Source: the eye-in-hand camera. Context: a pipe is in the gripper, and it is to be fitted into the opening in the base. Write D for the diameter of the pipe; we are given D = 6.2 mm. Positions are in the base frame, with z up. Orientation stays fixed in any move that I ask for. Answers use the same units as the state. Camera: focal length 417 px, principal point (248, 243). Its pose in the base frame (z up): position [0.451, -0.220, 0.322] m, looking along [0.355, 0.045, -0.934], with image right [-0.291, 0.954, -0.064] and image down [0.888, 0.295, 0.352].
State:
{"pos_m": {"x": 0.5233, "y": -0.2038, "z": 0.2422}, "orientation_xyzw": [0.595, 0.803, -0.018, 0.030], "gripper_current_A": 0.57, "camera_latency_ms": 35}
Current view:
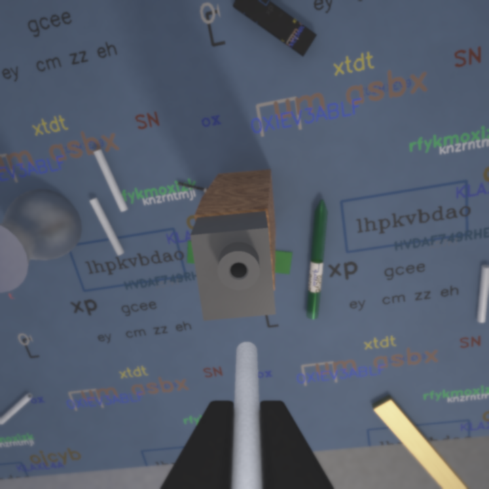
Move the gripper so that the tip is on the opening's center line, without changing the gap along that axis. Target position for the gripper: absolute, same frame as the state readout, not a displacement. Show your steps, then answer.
Now at {"x": 0.5233, "y": -0.2038, "z": 0.2422}
Move by {"x": 0.0039, "y": -0.0025, "z": 0.0003}
x: 0.5233 + 0.0039 = 0.5272
y: -0.2038 - 0.0025 = -0.2063
z: 0.2422 + 0.0003 = 0.2425
=> {"x": 0.5272, "y": -0.2063, "z": 0.2425}
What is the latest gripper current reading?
0.57 A
